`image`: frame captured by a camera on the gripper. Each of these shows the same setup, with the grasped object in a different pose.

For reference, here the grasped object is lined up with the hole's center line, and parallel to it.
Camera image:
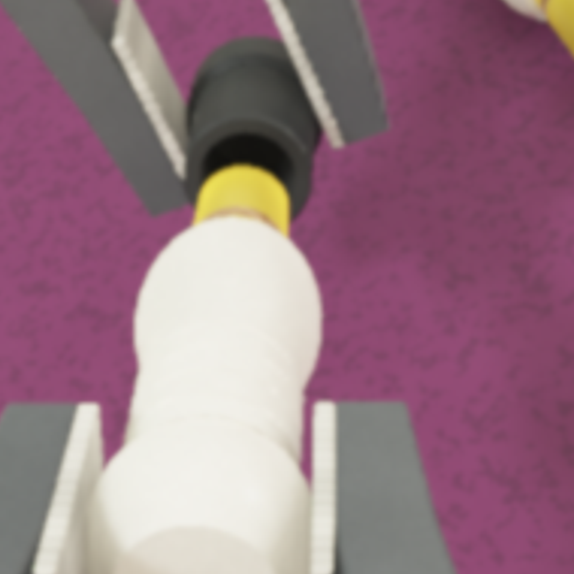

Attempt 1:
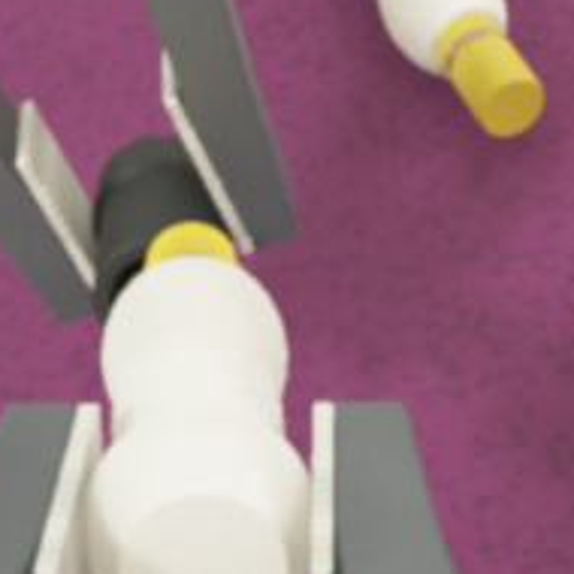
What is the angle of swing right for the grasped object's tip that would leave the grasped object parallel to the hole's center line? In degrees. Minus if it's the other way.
1
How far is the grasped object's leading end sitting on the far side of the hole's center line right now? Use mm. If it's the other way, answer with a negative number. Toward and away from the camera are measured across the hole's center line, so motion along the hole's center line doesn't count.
-6.6
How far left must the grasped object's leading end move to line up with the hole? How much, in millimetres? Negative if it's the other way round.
4.6
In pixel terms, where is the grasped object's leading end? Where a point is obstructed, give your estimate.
(191, 265)
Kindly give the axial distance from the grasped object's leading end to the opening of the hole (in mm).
1.2

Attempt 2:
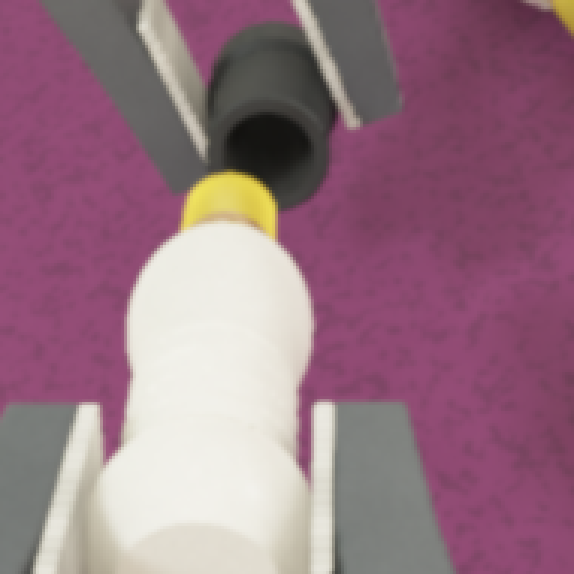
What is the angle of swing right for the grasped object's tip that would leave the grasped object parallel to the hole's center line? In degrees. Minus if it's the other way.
1
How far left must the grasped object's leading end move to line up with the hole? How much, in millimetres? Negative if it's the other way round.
-4.4
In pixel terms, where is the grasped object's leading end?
(230, 215)
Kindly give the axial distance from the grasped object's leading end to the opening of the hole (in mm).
23.0

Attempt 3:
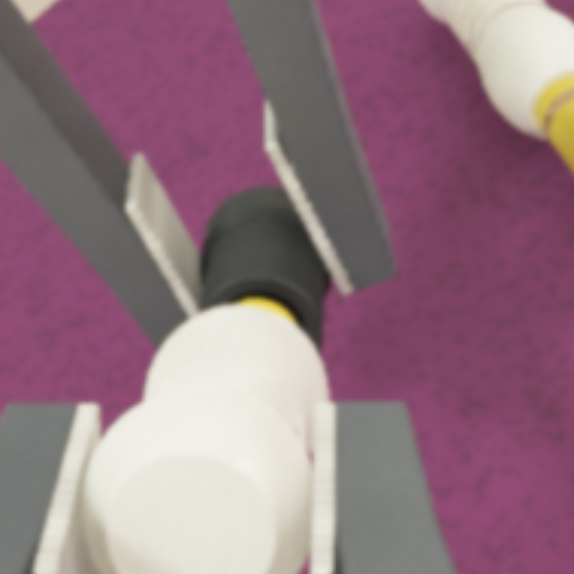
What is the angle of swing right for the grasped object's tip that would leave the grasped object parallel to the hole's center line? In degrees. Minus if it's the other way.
-3
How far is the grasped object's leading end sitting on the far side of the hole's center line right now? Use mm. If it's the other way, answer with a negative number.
-3.1
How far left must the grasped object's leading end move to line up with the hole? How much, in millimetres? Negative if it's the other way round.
-0.5
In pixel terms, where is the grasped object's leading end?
(256, 342)
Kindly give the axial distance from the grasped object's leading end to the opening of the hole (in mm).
9.2

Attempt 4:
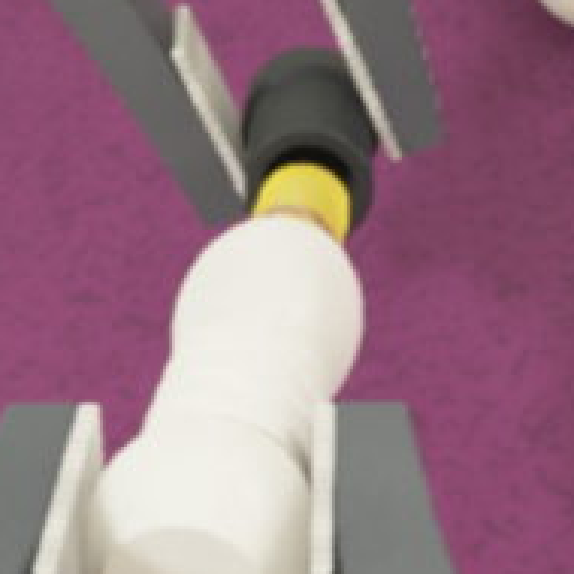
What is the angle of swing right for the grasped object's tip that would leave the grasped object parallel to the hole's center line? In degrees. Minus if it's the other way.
-6
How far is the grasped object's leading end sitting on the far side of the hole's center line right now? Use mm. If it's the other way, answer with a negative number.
-1.9
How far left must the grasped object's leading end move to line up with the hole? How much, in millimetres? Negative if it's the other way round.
-0.3
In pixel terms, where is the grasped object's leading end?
(305, 206)
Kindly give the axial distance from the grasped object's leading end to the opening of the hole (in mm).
10.3
